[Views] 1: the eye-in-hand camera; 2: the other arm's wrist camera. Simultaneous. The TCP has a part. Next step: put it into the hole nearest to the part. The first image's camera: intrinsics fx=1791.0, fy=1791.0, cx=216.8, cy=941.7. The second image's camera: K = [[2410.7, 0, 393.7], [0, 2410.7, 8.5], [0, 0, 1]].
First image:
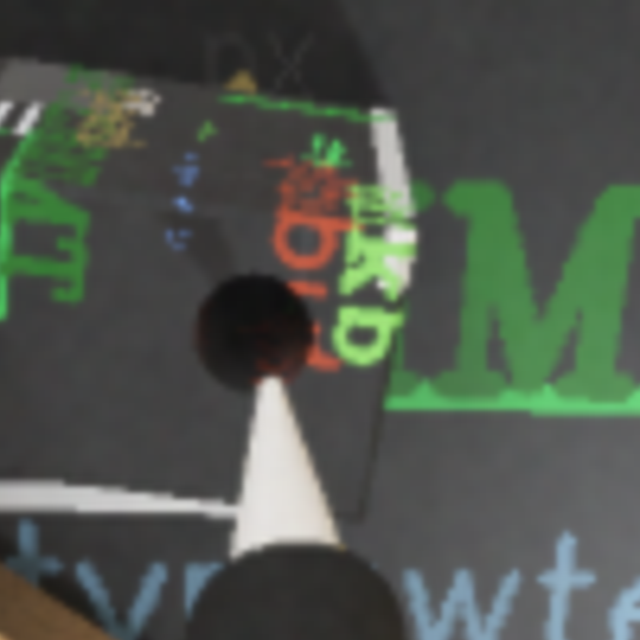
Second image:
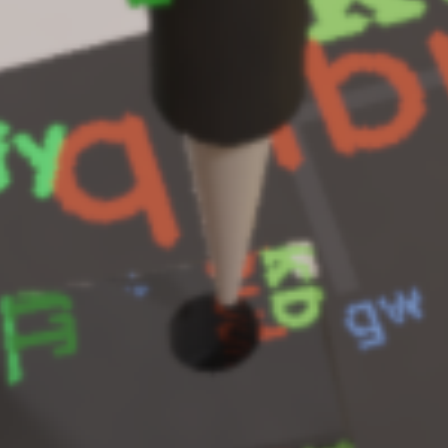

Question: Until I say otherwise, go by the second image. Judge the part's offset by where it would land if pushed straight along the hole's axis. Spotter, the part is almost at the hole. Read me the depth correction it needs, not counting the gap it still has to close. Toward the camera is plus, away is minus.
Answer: -1.7 mm
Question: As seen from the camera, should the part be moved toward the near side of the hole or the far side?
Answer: far
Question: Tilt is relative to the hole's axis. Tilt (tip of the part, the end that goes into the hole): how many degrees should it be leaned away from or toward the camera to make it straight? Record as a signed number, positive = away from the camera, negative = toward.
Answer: -4°
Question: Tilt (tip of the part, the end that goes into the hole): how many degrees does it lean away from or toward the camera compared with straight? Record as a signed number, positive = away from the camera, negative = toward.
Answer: 4°
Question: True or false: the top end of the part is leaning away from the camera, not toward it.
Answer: False
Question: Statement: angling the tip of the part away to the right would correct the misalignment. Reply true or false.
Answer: true
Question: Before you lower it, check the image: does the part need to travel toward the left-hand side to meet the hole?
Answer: Yes
